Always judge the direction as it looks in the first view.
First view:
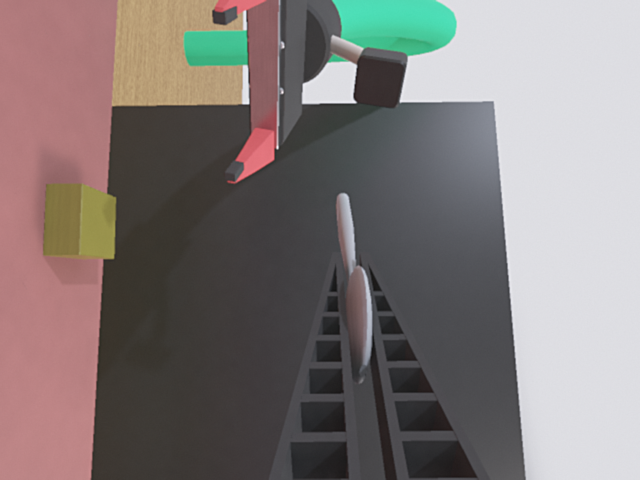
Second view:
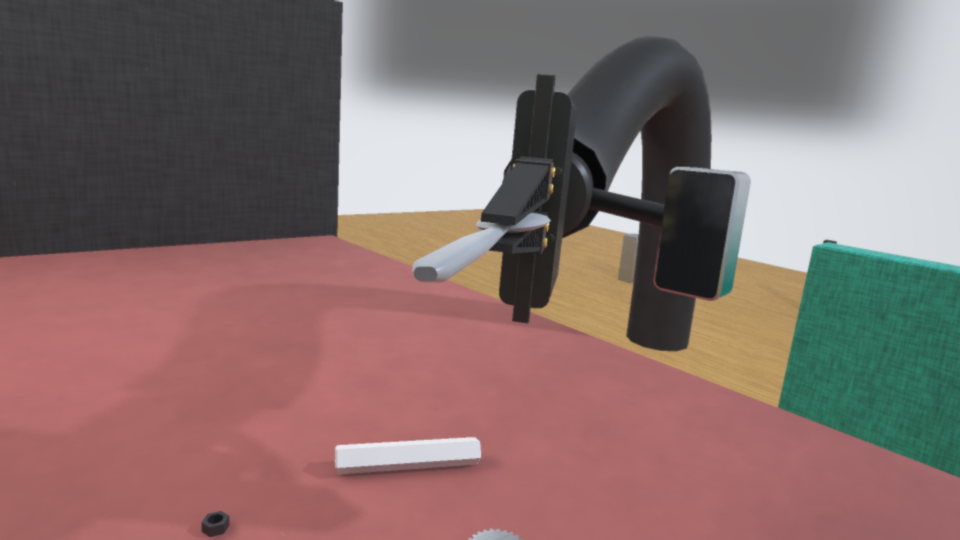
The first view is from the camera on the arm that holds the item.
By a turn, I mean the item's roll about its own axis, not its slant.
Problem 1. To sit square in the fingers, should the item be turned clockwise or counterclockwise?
Counterclockwise
